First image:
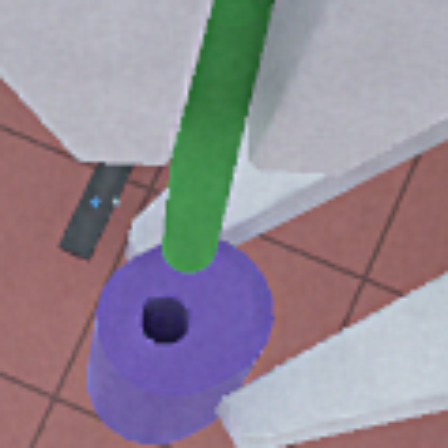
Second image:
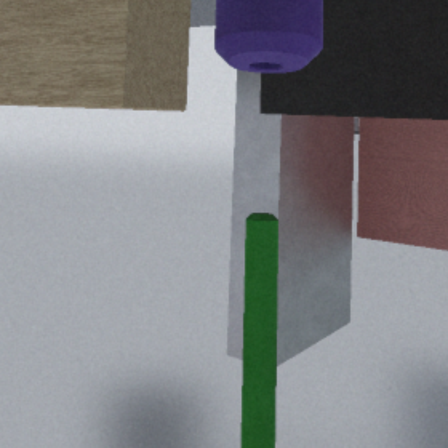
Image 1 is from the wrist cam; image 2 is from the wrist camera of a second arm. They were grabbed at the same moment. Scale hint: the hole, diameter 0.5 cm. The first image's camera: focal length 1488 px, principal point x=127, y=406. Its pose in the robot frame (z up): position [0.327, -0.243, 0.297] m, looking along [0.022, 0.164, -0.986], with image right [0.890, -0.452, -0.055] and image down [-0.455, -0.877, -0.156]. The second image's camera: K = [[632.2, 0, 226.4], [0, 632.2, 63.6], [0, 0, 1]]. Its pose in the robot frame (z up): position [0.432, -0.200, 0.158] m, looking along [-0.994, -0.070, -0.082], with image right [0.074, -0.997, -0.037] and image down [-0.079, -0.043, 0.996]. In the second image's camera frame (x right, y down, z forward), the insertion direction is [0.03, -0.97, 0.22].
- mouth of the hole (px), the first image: x=165, y=319
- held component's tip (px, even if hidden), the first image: x=188, y=249
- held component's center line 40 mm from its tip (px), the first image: x=220, y=58
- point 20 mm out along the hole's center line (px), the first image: x=187, y=254
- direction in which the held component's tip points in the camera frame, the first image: [-0.01, 0.18, 0.98]
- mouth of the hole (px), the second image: x=265, y=66
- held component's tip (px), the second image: x=262, y=213
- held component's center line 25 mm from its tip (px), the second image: x=258, y=400
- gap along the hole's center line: 21.5 mm
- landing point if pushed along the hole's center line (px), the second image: x=265, y=66
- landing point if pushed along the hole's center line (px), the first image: x=165, y=319
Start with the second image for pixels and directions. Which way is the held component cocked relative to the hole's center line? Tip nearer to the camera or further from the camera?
nearer
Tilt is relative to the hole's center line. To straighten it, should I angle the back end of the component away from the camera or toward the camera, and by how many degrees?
Toward the camera, 4 degrees
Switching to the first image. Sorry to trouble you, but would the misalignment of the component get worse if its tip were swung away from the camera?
Yes
